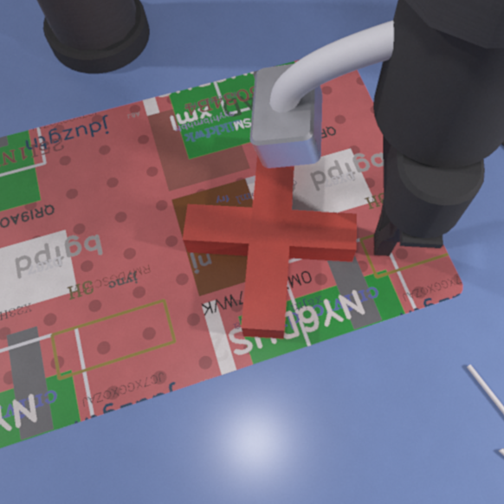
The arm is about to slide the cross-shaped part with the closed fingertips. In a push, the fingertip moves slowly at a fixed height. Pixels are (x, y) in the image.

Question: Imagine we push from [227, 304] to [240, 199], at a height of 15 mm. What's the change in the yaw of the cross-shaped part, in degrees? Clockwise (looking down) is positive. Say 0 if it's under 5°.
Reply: 32
